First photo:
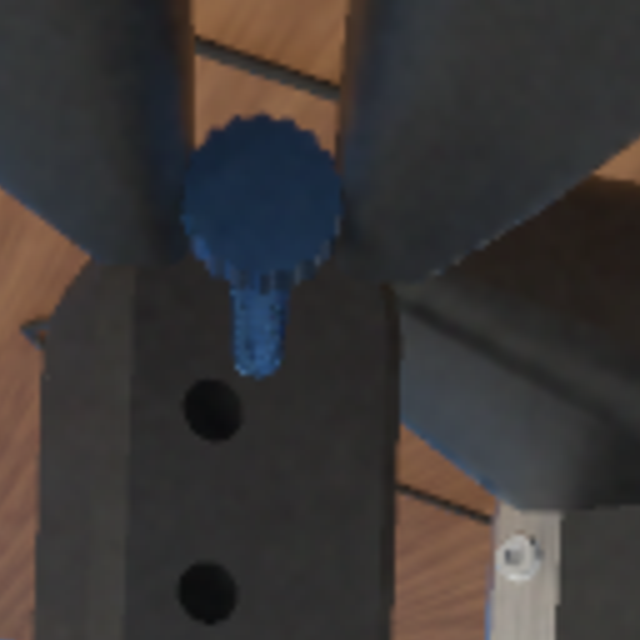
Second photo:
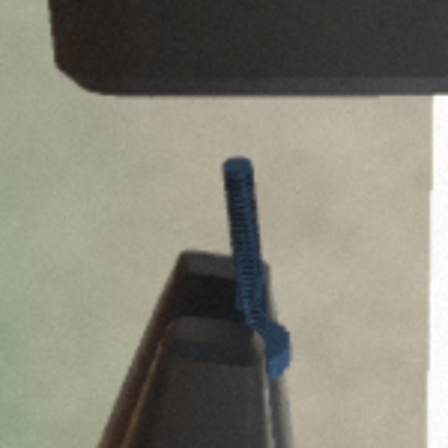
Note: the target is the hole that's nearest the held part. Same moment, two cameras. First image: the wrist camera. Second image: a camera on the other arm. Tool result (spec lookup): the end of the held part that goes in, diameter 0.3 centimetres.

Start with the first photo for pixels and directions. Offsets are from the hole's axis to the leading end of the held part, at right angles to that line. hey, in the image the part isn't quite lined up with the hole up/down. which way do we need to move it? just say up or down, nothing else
down
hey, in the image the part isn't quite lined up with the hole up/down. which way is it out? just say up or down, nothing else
up
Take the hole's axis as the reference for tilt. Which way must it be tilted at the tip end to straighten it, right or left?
left
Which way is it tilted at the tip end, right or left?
right
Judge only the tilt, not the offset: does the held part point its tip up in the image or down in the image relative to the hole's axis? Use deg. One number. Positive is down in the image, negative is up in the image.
0
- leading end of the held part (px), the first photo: (258, 352)
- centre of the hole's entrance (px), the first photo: (213, 410)
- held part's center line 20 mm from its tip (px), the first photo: (261, 229)
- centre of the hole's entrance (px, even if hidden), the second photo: (247, 72)
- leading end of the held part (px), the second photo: (237, 164)
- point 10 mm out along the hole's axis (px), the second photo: (252, 181)
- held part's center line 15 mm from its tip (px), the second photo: (250, 290)
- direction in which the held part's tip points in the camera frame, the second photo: [0.00, -0.75, -0.66]
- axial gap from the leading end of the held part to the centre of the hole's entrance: 0.0084 m
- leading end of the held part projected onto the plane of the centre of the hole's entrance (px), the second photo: (232, 72)
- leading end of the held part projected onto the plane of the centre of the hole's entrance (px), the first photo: (213, 388)
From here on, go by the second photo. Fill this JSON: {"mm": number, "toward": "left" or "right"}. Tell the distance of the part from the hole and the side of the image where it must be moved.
{"mm": 1.3, "toward": "right"}
